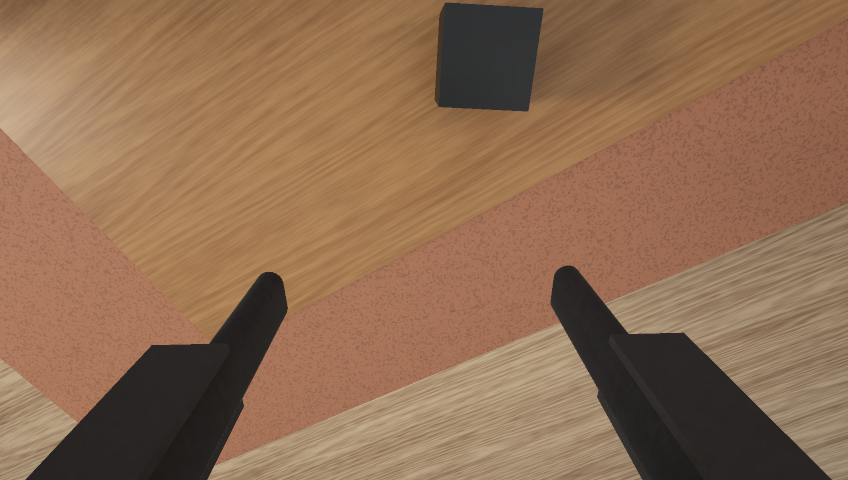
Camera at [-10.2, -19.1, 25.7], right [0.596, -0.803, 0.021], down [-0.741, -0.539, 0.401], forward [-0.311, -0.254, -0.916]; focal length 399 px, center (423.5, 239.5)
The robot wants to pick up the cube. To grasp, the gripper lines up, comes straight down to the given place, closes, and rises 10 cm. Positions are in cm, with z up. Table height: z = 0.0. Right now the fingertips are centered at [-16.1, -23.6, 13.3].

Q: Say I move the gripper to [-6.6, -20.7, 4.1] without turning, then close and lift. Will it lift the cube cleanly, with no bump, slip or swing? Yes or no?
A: Yes
